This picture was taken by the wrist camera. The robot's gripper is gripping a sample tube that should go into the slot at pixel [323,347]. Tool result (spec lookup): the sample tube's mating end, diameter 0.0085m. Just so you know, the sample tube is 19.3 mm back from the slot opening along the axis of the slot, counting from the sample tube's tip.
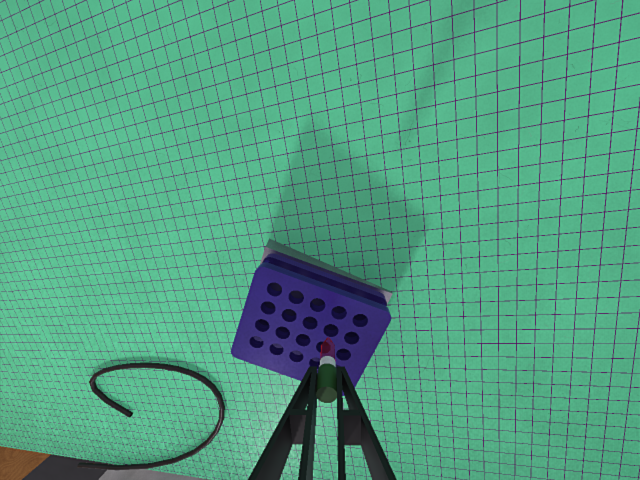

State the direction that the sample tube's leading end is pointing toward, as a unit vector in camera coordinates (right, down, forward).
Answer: [0.05, -0.29, 0.95]
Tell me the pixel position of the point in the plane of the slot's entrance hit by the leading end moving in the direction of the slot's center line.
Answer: [329, 320]
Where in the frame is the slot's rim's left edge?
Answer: [315, 346]
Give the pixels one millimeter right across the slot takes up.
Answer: 1.4
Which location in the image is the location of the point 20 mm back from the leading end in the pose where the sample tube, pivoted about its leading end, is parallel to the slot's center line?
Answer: [326, 362]
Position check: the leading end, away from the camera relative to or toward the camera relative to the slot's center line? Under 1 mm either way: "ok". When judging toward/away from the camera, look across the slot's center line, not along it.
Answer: toward
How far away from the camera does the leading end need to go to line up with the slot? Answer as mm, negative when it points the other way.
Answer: 23.6
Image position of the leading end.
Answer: [328, 338]
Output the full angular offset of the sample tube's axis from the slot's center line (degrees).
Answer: 1.9
